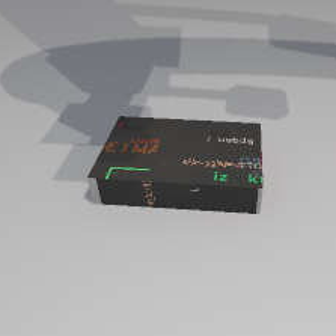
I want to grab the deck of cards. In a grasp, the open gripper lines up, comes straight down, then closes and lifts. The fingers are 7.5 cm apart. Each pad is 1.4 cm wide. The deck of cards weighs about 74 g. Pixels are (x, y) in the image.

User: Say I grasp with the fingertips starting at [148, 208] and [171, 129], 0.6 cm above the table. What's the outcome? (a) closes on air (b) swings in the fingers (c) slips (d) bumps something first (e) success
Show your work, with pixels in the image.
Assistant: Way in: clear.
The fingers overlap it by 1.2 cm from their tips.
Width at the pads: 6.1 cm
Once gripped, the pads press on it head-on.
Weight: about 74 g
Center of mass: [183, 160], 1.3 cm horizontally from the middle of where it's gripped
The pads can hold that.
Answer: e
